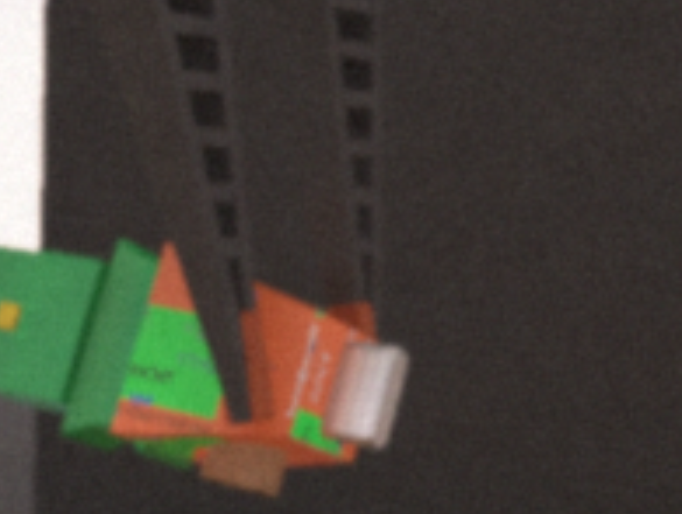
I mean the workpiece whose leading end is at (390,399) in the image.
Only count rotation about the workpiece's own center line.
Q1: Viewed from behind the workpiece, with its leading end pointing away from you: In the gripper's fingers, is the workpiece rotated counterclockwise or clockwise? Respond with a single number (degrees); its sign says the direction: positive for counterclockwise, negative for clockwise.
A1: 19
